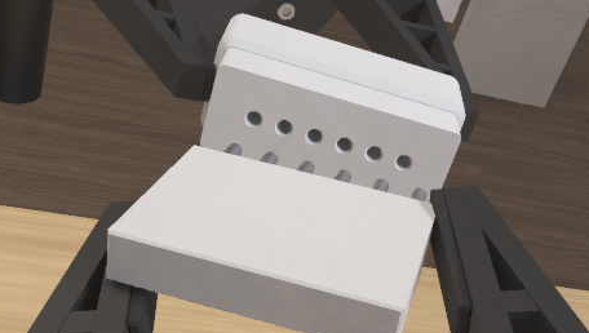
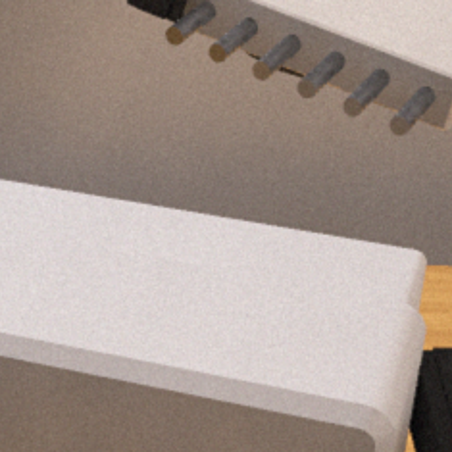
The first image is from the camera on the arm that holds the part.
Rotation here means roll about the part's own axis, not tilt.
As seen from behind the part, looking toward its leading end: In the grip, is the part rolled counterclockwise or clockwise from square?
clockwise
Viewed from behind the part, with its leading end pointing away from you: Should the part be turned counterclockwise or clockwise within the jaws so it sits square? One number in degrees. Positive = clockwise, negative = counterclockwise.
-10
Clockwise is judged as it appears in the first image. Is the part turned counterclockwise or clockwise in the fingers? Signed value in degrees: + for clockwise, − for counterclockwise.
10
